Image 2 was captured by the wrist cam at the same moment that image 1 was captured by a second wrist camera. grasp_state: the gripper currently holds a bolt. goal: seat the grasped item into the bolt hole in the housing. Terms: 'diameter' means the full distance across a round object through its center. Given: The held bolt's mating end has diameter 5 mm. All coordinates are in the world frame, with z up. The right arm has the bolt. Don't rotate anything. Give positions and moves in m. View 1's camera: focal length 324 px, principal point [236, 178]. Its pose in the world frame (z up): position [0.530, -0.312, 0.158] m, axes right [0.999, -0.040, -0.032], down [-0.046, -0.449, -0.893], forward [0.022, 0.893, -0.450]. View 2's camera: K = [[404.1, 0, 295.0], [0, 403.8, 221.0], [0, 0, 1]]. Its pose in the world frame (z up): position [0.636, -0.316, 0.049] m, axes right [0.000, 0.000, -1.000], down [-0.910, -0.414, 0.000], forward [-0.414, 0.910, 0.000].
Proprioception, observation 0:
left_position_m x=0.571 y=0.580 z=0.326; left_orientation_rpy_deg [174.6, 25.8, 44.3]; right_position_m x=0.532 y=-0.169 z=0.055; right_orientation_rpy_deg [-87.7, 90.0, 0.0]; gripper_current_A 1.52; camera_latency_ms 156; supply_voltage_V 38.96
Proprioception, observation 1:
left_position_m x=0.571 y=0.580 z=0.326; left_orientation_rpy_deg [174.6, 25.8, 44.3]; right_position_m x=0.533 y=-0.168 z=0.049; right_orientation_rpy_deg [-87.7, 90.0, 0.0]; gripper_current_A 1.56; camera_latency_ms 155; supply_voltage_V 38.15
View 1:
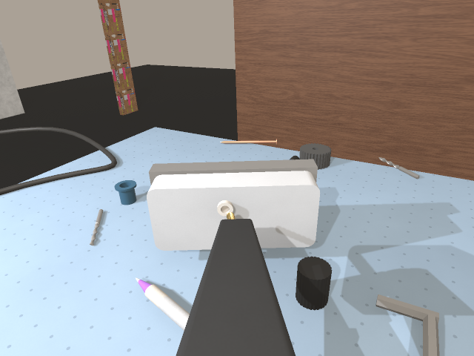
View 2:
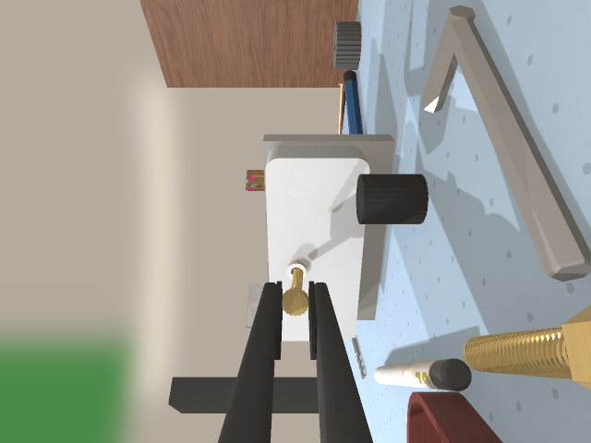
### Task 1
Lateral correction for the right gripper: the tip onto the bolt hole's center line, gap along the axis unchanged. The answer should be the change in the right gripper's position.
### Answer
x=-0.003 y=0.000 z=0.001
